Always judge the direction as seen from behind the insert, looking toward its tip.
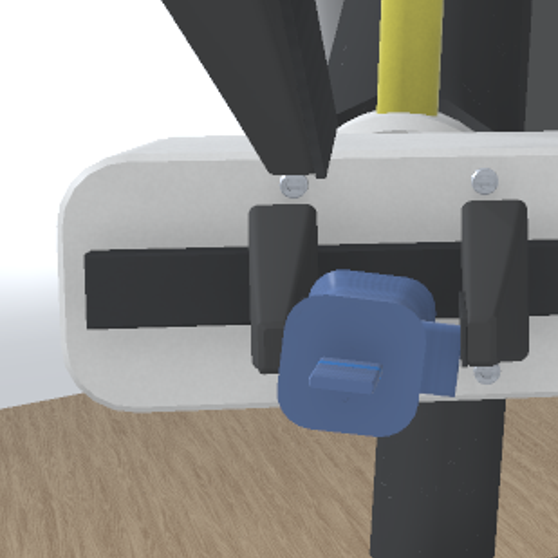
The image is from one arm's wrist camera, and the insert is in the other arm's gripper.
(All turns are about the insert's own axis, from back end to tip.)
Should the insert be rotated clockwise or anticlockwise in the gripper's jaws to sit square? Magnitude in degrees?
clockwise, 8 degrees
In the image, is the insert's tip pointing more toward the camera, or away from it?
toward
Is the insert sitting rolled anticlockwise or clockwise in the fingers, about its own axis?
anticlockwise
